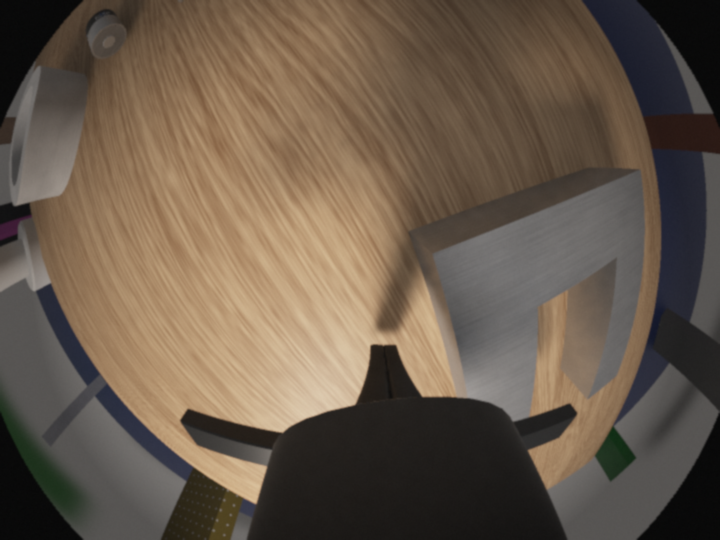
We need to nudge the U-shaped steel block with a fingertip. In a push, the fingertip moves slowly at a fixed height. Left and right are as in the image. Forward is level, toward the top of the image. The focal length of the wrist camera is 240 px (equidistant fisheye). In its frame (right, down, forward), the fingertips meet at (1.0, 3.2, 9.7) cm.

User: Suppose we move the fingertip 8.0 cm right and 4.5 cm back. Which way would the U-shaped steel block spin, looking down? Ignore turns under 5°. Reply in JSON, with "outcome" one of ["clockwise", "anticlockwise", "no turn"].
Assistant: {"outcome": "anticlockwise"}

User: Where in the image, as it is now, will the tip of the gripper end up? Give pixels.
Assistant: (510, 396)

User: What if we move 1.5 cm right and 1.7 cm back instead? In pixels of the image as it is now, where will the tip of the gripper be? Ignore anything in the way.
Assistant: (413, 374)
